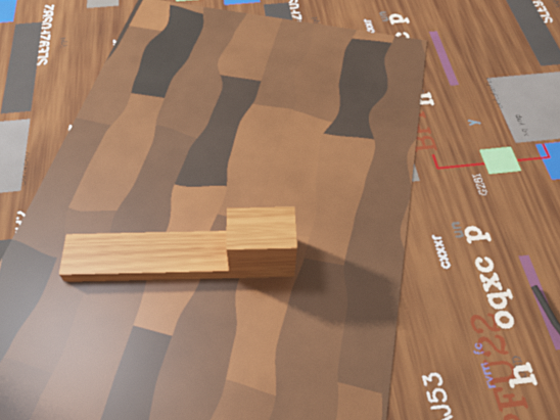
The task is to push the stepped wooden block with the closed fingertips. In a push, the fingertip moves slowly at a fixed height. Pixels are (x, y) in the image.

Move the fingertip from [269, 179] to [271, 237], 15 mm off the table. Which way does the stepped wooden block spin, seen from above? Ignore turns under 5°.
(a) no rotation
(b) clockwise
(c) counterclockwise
b
